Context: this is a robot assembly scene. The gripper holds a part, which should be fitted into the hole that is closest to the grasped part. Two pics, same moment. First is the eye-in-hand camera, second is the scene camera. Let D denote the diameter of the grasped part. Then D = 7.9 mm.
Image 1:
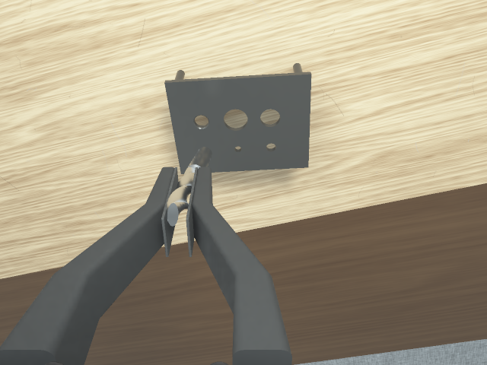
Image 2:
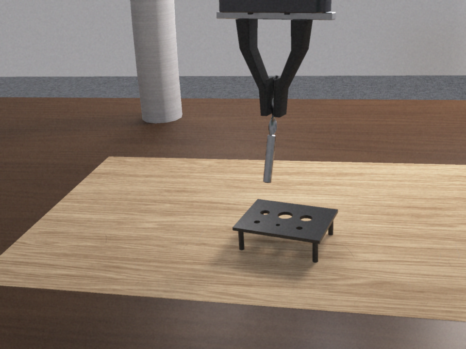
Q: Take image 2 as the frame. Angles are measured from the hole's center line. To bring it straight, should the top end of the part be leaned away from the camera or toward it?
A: Lean it 20 degrees toward the camera.
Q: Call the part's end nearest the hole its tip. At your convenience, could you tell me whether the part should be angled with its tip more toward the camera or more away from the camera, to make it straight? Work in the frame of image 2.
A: Away
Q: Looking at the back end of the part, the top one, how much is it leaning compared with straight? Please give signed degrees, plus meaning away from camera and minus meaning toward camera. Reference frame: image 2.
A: +20°
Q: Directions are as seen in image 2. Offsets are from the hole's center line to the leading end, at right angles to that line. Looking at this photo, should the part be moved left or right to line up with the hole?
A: It should be moved left.
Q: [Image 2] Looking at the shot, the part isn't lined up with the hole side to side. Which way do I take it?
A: Left
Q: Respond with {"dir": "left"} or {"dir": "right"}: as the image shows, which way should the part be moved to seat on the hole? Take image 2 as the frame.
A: {"dir": "left"}
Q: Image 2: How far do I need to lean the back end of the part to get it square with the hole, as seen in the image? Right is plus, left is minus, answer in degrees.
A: -8°
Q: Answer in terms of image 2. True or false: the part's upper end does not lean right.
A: false
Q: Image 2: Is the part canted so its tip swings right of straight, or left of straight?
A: Left
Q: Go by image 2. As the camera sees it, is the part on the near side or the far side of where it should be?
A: the near side
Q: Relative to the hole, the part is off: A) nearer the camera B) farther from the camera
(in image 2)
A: A
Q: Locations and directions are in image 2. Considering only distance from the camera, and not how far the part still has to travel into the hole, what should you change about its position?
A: Move it farther from the camera
